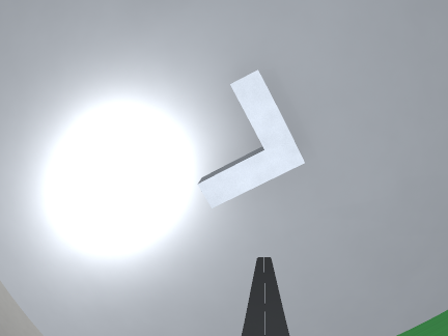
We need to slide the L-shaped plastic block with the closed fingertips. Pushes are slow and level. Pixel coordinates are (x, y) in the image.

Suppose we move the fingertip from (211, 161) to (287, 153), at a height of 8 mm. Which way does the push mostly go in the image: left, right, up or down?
right

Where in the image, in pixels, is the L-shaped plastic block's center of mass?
(254, 146)

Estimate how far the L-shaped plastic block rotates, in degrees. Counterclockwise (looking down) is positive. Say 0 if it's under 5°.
31
